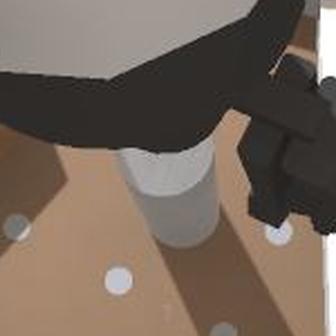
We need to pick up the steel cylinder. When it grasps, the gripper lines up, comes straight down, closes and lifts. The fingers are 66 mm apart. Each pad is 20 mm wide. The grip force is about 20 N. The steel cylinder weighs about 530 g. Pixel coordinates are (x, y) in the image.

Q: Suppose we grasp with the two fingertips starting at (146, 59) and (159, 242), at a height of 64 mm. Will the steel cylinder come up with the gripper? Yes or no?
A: Yes
